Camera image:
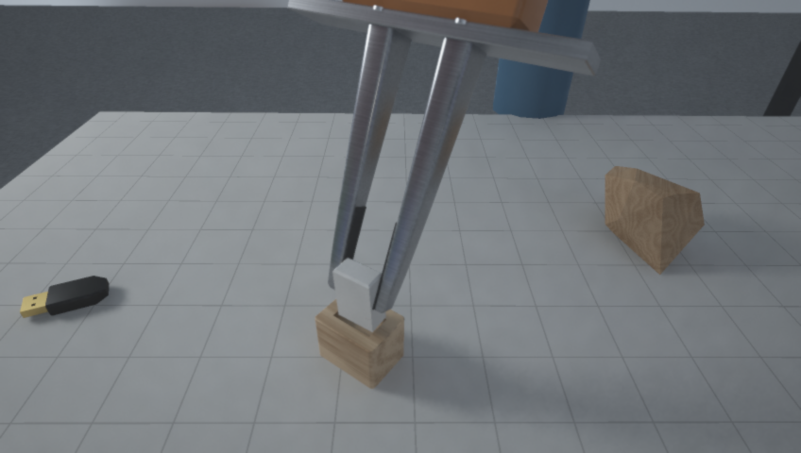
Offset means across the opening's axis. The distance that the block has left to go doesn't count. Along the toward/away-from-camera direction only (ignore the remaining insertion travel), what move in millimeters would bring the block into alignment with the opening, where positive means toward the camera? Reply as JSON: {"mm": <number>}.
{"mm": -3.6}
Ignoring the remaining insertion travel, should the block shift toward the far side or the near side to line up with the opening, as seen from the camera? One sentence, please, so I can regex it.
It should shift toward the far side.
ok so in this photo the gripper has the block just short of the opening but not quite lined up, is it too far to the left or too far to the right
too far to the right
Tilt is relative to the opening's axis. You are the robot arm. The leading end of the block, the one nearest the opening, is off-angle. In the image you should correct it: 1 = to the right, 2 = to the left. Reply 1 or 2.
2
